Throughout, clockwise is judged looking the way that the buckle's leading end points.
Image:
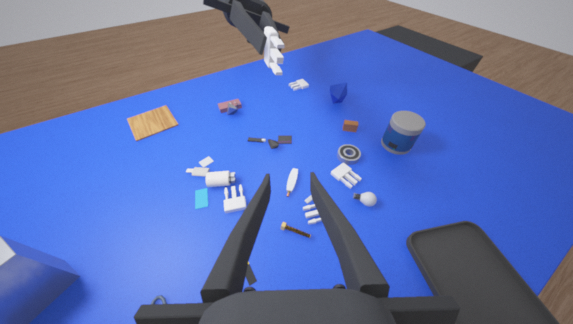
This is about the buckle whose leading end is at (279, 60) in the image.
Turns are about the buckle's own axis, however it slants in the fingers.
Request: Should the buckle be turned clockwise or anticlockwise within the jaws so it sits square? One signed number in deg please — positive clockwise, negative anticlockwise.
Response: -16
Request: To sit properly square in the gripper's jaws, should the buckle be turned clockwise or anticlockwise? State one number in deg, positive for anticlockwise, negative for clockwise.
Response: 16
